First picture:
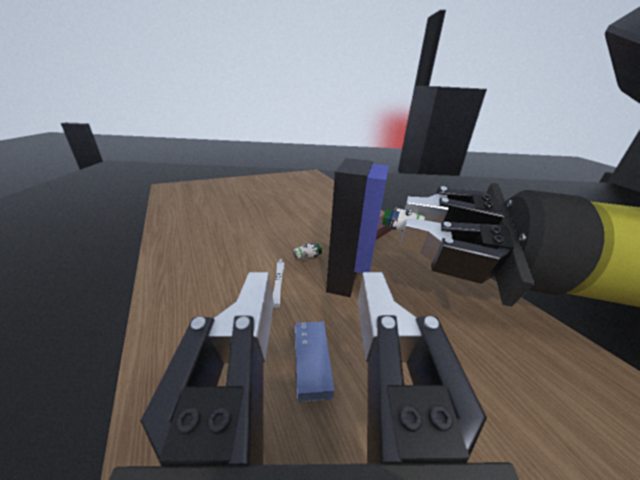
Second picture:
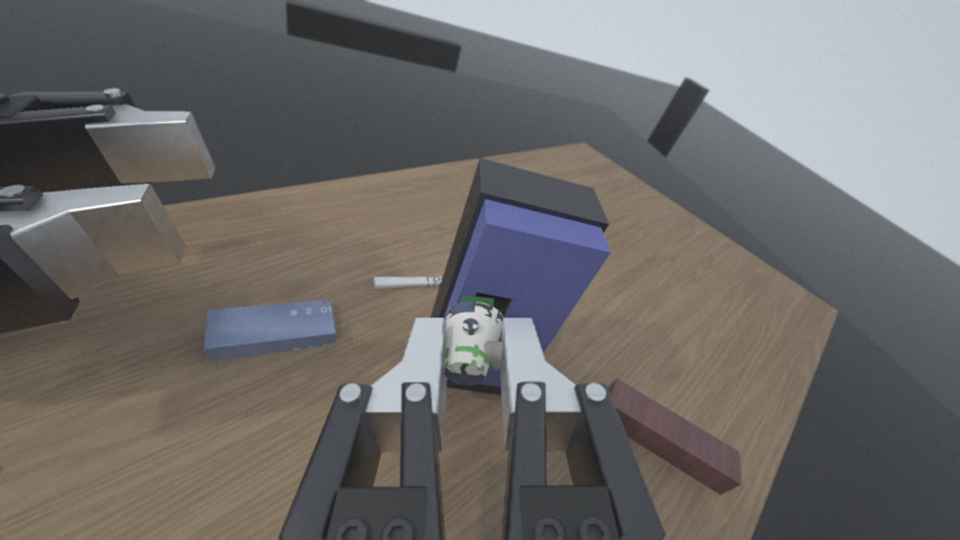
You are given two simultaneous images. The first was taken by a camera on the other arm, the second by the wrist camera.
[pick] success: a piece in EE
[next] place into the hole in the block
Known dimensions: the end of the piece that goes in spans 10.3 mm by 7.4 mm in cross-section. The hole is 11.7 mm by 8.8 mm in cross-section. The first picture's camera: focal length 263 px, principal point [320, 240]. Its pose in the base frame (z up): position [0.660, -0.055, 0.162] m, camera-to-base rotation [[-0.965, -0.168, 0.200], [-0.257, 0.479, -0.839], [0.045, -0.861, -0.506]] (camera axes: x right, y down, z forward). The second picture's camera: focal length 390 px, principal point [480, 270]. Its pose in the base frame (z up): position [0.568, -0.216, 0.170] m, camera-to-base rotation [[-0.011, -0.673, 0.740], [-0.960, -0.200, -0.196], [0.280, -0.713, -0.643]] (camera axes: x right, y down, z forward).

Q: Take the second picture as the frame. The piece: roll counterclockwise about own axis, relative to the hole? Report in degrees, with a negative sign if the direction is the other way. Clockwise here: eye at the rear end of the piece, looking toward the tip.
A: 16
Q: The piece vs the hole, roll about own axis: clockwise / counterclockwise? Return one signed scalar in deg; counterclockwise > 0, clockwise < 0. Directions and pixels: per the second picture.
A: 16
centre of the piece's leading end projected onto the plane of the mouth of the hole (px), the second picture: [478, 298]
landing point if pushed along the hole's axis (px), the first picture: [379, 216]
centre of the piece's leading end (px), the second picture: [478, 305]
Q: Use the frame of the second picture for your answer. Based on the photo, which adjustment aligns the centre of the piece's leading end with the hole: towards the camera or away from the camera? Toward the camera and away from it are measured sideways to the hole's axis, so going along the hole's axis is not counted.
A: away
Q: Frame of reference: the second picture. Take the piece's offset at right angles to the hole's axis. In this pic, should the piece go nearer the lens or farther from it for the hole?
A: Farther
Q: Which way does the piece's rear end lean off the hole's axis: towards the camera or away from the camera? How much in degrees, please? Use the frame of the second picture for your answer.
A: towards, 6°
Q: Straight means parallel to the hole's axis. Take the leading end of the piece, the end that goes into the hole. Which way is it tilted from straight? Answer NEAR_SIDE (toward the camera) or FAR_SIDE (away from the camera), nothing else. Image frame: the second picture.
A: FAR_SIDE
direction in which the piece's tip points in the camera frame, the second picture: [0.13, -0.59, 0.80]
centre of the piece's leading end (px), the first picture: [383, 217]
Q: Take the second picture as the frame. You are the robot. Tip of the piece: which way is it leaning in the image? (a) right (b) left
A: a
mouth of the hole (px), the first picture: [379, 216]
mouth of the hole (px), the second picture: [490, 305]
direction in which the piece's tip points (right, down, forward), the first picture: [-0.91, -0.20, 0.36]
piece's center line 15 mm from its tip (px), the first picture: [404, 220]
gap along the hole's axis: 3.2 mm
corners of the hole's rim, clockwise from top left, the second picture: [477, 293], [511, 299], [502, 316], [470, 310]
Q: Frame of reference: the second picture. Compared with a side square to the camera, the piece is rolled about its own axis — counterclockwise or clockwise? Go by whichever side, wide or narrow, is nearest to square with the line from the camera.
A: counterclockwise
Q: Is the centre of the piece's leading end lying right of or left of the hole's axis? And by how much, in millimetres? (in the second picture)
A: left, 4.2 mm
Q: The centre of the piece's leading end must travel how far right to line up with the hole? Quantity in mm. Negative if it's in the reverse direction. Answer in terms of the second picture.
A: 4.2
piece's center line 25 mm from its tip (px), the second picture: [466, 364]
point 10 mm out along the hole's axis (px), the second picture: [491, 327]
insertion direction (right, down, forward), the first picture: [-0.97, -0.17, 0.20]
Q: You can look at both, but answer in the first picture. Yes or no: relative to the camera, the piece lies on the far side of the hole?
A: No
